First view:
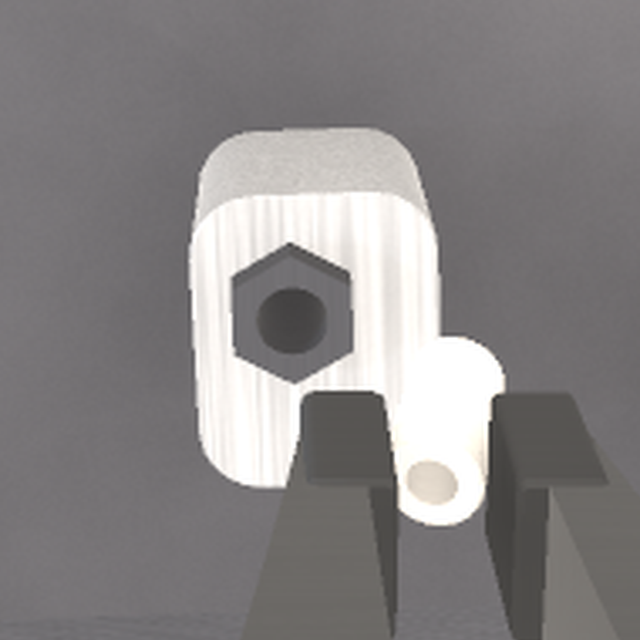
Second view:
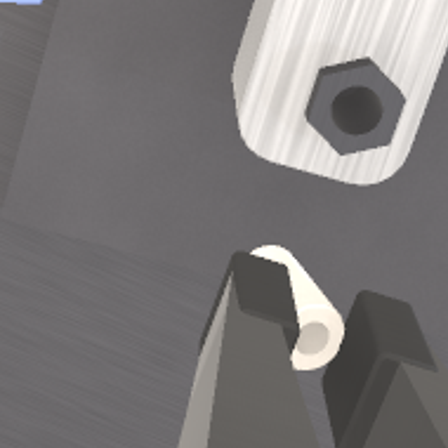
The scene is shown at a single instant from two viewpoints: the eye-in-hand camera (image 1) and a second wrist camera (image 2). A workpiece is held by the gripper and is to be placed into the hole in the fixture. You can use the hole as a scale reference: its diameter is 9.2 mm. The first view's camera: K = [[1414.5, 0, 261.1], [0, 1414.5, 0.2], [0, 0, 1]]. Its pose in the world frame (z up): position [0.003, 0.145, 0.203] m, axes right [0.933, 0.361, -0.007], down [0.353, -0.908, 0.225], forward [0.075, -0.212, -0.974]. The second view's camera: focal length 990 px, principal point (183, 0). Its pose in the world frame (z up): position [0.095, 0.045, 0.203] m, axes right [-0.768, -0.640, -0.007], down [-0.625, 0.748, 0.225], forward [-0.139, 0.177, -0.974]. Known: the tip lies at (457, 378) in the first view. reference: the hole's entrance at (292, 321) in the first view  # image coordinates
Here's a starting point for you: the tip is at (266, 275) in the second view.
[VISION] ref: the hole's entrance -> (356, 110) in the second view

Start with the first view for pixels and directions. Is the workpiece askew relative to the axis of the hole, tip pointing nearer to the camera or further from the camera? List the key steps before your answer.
If it were straight, the workpiece would be seen about 29° from end-on
It's seen about 33° from end-on
Its back end leans 33 - 29 = 4° further from the camera, so its tip points nearer to the camera
Answer: nearer
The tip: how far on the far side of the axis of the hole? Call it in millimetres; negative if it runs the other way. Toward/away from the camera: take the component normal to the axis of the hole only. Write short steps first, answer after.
The first view: tip at (457, 378), hole at (292, 321)
The second view: tip at (266, 275), hole at (356, 110)
Let g be the gap along the axis, d the offset away from the first view's camera, and s the offset to the right in the first view
s ≈ 17.0 mm
In the first view it looks 5.8 mm out along the axis: 0.43 g + 0.9 d - 0.1 s = 5.8
In the second view it looks 15.0 mm out along the axis: 0.37 g - 0.74 d - 0.57 s = 15.0
Solving: g = 42.6 mm, d = -12.0 mm
Answer: -12.0
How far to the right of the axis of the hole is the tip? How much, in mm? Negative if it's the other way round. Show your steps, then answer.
Tip at (457, 378), hole at (292, 321)
Gap along the axis ≈ 42.5 mm
Pushed straight in, it lands at (413, 213)
Its miss has a component of 134.6 px to the right
Scale that way ≈ 7.92 px/mm
Offset = 134.6 / 7.92 = 17.0 mm
Answer: 17.0
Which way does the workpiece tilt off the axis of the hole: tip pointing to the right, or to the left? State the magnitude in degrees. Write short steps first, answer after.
Tip at (457, 378)
10 mm back along its center line: (442, 439)
If it were straight, that would be at (471, 432)
The difference has a component of 29.6 px to the left
At about 11.24 px/mm, that's 29.6 / 11.24 = 2.6 mm
Its back end leans asin(2.6 / 10) = 15° that way, so its tip points to the right
Answer: right, 15 degrees
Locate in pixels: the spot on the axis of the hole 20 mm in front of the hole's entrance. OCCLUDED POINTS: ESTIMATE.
(295, 399)
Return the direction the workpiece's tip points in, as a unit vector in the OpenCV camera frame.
[0.26, -0.30, 0.92]
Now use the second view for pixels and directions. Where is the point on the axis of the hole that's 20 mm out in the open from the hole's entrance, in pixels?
(377, 152)
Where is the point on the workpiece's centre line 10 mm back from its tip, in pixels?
(293, 312)
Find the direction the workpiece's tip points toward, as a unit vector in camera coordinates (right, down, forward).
[-0.26, -0.21, 0.94]
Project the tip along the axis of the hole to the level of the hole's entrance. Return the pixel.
(248, 158)
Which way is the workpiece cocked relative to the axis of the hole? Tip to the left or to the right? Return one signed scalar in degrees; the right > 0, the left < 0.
-15
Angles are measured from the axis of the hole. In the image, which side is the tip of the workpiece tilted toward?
Left
